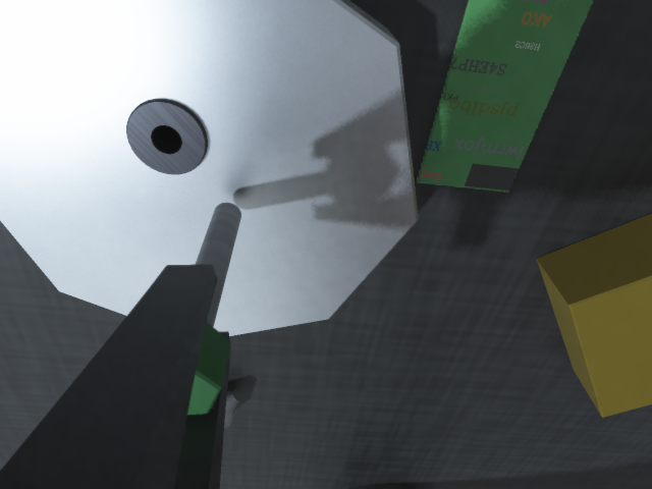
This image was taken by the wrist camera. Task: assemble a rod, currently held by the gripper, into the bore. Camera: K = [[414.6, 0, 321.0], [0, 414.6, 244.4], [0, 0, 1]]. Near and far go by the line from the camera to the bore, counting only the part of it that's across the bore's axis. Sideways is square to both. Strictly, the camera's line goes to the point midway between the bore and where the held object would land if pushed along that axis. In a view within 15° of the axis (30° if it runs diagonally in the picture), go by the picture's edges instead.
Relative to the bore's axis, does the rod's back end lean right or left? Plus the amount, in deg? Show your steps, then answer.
Tip at (227, 214)
20 mm back along its center line: (215, 255)
If it were straight, that would be at (215, 255)
The difference has a component of 0.0 px right
At about 3.89 px/mm, that's 0.0 / 3.89 = 0.0 mm
Its back end leans asin(0.0 / 20) = 0° that way
=> 0 deg
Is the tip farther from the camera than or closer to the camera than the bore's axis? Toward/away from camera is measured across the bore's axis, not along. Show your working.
Tip at (227, 214), bore at (166, 140)
Gap along the axis ≈ 5.8 mm
Pushed straight in, it lands at (231, 204)
Its miss has a component of 29.5 px farther from the camera
Scale that way ≈ 2.91 px/mm
Offset = 29.5 / 2.91 = 10.1 mm
=> Farther
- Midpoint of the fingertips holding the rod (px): (202, 306)
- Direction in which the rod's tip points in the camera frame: [-0.02, -0.60, 0.80]
